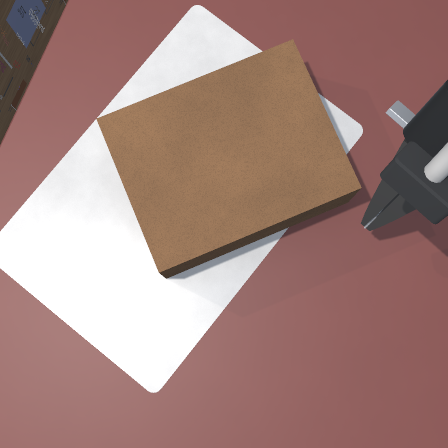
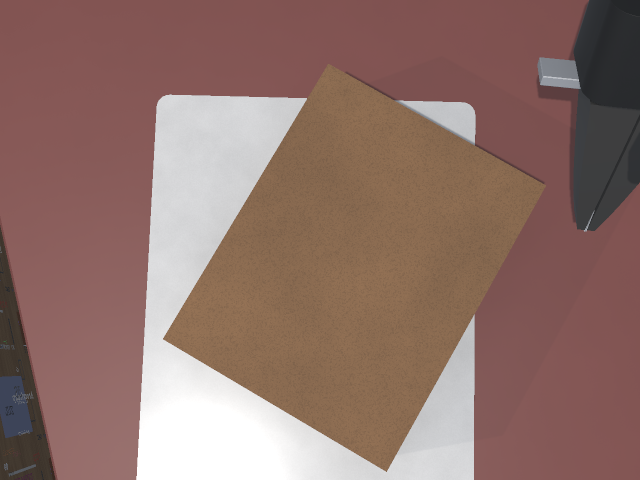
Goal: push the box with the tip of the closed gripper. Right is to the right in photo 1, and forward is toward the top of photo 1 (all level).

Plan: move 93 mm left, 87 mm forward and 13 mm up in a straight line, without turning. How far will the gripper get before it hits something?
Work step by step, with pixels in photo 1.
Path of the gripper's tip: (368, 223) to (266, 128)
Height above the table: 66 mm to 79 mm
After 19 mm, a finger hits the box at (358, 189).
Answer: About 19 mm
